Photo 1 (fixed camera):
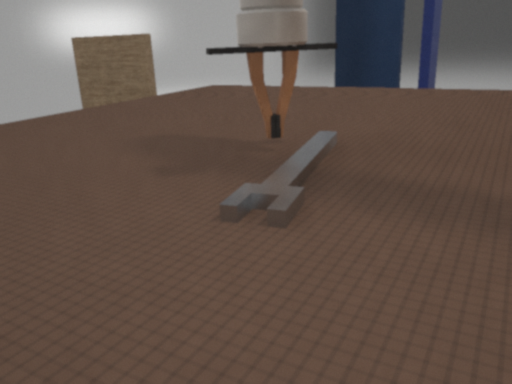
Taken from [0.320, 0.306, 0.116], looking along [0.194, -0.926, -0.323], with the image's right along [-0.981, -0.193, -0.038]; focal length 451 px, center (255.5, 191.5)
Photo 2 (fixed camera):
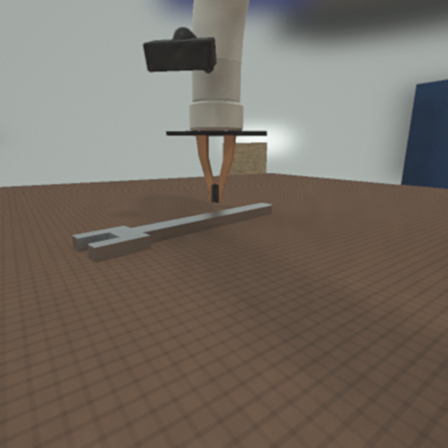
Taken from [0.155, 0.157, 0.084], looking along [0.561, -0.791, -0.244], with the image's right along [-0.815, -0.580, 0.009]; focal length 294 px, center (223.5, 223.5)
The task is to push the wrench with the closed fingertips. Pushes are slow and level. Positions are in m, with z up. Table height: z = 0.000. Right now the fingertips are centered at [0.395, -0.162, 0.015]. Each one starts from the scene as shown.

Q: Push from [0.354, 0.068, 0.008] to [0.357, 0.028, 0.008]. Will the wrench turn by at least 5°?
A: No.

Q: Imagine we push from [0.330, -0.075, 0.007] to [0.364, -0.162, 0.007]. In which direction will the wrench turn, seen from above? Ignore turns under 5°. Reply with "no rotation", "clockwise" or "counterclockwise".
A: counterclockwise

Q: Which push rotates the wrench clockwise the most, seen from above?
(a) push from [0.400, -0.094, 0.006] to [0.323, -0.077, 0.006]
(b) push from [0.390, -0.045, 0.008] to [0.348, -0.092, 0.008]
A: (a)

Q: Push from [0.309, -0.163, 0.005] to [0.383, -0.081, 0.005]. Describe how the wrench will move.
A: It slides, and turns counterclockwise by about 25° (seen from above).

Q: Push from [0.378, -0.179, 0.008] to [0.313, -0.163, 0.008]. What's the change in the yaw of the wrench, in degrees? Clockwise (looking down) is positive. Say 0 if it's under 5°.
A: 19

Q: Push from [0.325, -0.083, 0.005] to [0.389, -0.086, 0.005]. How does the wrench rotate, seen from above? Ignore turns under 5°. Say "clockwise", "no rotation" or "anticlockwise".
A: anticlockwise
